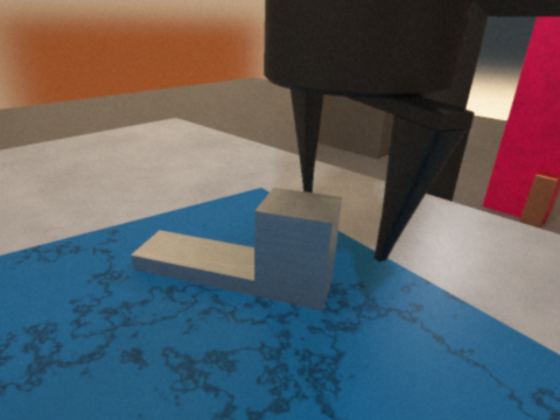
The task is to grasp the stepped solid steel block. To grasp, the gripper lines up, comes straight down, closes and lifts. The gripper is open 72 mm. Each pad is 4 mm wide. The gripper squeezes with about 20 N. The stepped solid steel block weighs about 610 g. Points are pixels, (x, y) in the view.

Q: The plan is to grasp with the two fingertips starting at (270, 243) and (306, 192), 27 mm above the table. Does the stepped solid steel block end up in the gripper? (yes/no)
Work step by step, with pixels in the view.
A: Way in: a finger hits the stepped solid steel block at (274, 205).
Answer: no
